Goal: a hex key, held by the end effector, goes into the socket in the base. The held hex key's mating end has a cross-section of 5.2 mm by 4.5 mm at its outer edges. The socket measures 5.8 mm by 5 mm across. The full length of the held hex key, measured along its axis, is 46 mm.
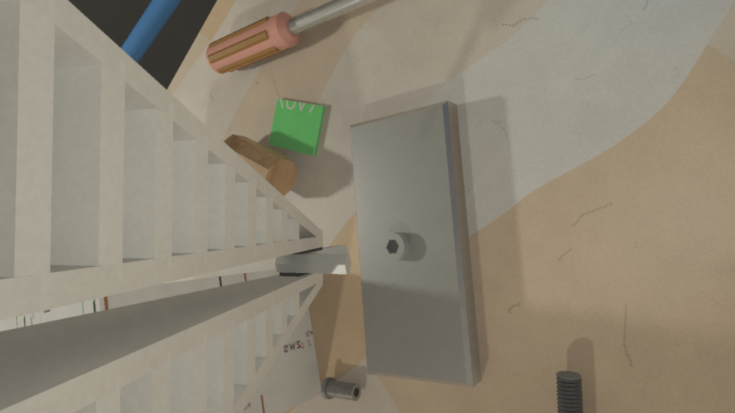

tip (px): [341, 251]
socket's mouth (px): [392, 246]
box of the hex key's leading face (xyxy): [335, 245, 348, 258]
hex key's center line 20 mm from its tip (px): [321, 256]
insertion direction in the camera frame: [0.57, 0.02, 0.82]
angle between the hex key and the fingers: 0°
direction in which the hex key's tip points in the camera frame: [0.25, 0.03, 0.97]
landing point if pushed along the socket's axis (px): [391, 246]
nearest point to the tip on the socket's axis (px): [342, 251]
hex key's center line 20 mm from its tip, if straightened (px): [301, 255]

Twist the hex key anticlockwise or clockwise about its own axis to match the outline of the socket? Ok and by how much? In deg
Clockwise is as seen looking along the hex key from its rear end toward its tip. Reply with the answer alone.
anticlockwise, 5°

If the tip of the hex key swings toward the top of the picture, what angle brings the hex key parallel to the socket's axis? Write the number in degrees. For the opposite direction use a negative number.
-2

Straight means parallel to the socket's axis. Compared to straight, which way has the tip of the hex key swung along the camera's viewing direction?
Away from the camera

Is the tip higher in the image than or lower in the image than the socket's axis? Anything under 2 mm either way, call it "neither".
neither
